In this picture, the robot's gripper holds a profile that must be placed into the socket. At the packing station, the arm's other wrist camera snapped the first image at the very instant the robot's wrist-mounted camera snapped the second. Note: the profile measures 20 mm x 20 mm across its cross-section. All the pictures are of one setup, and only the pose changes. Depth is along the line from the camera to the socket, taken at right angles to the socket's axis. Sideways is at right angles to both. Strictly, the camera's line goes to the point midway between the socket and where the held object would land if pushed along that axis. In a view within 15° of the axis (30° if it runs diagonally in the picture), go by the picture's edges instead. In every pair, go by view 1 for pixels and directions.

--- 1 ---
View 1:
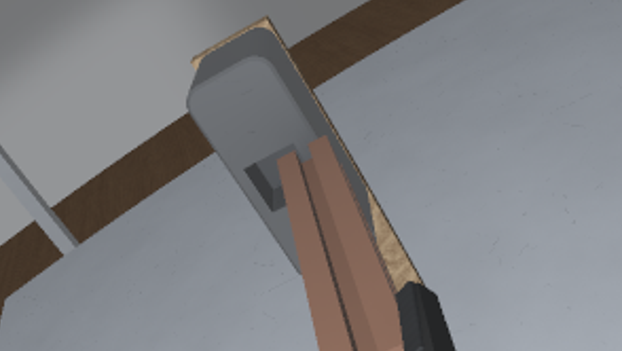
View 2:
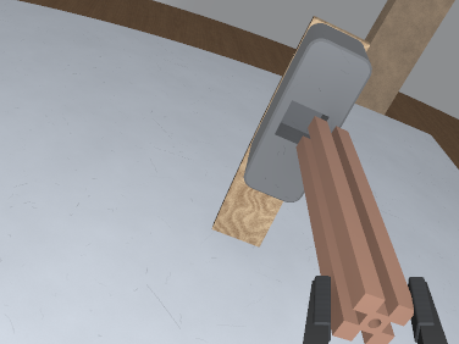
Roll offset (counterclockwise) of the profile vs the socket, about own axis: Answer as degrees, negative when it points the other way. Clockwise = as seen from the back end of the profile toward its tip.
-3
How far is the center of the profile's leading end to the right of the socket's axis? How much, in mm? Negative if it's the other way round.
11.4
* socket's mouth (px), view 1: [282, 178]
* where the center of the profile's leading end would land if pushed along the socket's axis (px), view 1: [313, 166]
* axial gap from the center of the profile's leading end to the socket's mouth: 3.1 mm

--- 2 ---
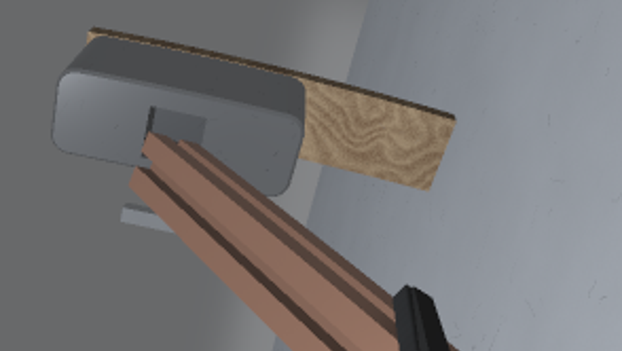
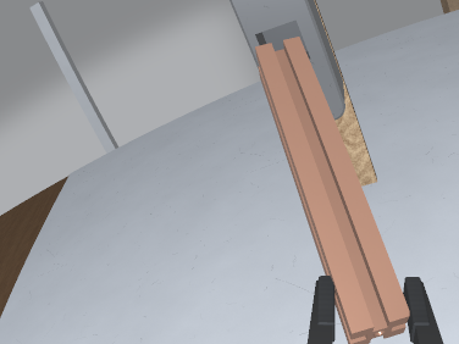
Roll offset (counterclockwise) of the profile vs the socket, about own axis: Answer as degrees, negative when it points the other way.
-13
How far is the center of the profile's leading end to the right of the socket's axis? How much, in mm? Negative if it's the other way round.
0.1
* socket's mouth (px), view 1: [173, 137]
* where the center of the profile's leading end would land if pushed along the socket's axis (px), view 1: [173, 137]
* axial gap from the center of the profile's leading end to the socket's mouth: 22.5 mm

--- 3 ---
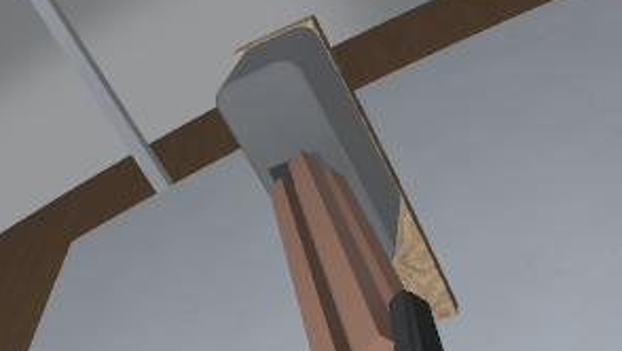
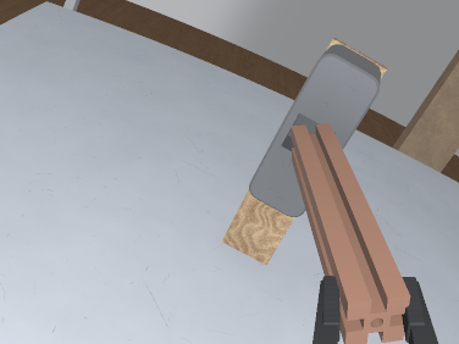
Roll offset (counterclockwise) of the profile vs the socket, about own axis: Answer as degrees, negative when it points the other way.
28
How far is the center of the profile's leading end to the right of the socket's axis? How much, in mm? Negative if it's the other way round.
0.8
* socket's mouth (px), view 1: [305, 182]
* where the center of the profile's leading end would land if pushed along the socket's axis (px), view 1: [308, 178]
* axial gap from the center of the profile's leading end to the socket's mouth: 4.4 mm

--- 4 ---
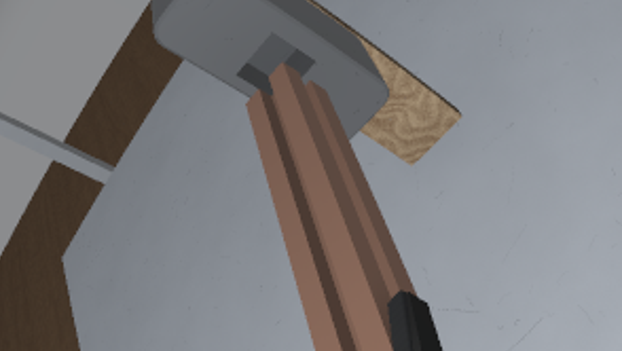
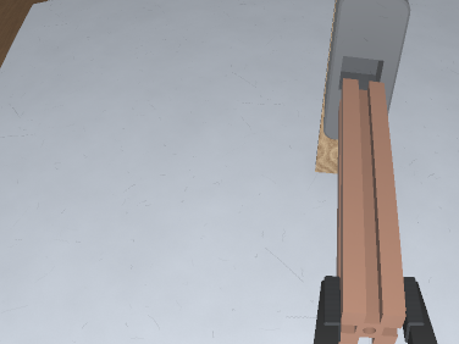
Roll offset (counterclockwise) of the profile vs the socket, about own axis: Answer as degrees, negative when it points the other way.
0
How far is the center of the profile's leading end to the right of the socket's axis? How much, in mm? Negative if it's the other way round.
-0.3
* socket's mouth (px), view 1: [276, 68]
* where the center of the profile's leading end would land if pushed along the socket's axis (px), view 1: [275, 69]
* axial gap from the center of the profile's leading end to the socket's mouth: 21.2 mm
